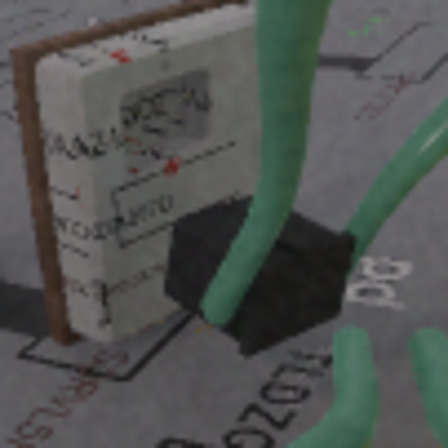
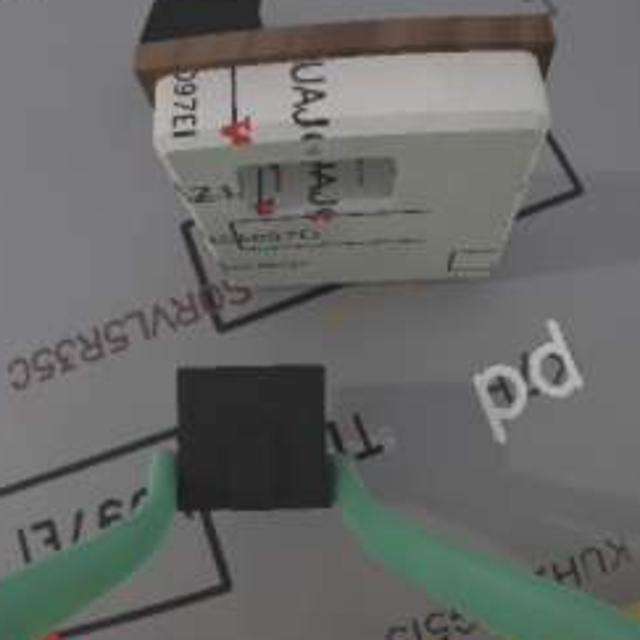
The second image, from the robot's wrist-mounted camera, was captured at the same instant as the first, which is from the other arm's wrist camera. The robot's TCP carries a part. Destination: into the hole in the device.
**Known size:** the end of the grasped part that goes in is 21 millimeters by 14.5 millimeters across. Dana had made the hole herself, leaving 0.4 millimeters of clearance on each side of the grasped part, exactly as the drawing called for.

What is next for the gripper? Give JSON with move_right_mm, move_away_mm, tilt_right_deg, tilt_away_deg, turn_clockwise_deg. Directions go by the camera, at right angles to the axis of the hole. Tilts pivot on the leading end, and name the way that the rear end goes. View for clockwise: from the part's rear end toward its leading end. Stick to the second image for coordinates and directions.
{"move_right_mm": 10.1, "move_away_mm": -15.1, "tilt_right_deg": -1, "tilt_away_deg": -10, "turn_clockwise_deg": -7}

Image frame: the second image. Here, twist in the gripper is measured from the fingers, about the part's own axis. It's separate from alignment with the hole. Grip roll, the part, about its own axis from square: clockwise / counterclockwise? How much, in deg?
7 degrees counterclockwise

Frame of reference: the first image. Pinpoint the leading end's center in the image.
(213, 242)

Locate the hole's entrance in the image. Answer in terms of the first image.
(169, 119)

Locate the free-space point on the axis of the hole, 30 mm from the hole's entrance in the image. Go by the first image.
(292, 152)

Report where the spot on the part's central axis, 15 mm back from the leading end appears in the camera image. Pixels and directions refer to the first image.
(279, 281)

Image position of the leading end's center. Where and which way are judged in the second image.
(251, 369)

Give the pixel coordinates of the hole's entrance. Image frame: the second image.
(318, 187)

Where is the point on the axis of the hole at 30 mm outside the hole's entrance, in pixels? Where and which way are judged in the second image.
(325, 401)

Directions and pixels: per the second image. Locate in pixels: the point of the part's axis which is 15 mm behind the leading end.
(252, 469)

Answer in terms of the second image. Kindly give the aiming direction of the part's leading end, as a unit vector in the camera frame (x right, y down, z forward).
[-0.01, -0.99, 0.11]

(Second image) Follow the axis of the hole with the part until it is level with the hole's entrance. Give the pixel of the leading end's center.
(251, 233)

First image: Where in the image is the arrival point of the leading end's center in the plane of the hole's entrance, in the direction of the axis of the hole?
(128, 211)
